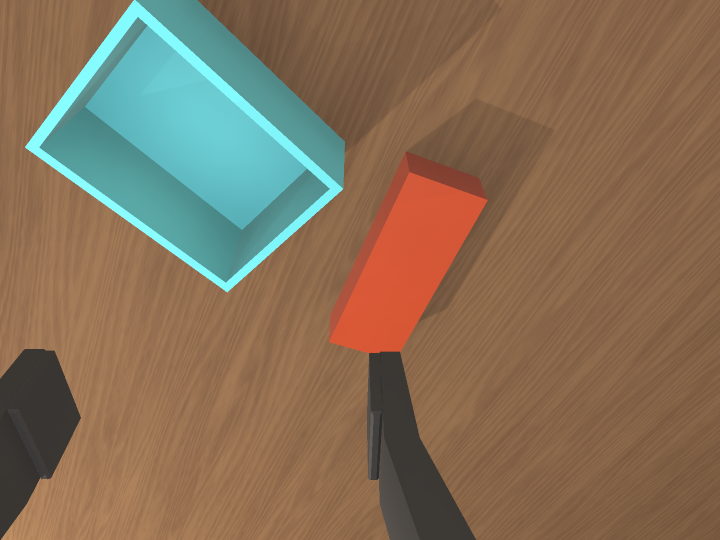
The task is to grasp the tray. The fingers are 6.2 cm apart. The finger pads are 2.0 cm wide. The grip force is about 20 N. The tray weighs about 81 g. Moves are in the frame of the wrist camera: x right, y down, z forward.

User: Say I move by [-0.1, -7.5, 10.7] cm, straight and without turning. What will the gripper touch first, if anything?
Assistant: Nothing

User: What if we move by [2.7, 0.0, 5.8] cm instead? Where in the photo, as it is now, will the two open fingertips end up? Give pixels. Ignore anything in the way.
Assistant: [251, 347] and [452, 348]

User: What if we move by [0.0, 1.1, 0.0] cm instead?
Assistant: [69, 435] and [367, 436]

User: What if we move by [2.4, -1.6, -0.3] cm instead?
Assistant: [182, 306] and [486, 309]

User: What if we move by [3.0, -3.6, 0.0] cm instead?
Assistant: [212, 209] and [509, 212]

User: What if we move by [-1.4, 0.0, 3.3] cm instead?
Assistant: [79, 359] and [312, 361]

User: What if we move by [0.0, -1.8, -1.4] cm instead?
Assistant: [30, 304] and [368, 307]

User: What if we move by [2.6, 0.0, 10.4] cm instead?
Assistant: [271, 331] and [430, 332]
